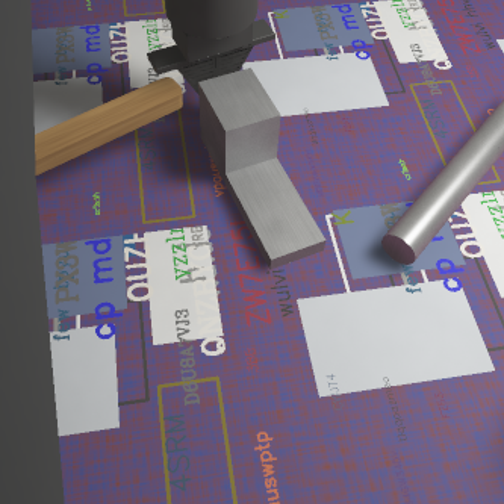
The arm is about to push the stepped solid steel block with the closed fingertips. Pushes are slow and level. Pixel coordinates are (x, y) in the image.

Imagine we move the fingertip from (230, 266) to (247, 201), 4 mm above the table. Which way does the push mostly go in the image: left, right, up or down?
up

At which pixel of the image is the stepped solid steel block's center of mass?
(247, 147)

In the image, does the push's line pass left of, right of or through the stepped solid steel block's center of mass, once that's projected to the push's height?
Right of it

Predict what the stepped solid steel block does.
It slides, and turns counterclockwise by about 15° (seen from above).
